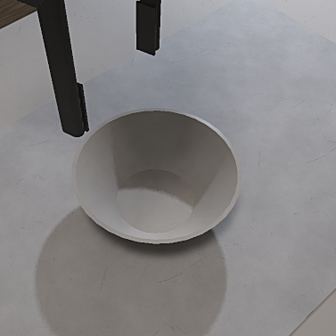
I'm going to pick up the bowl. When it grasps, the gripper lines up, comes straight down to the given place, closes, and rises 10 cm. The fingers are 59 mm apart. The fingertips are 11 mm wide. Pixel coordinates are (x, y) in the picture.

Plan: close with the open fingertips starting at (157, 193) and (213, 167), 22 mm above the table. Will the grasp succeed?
No.
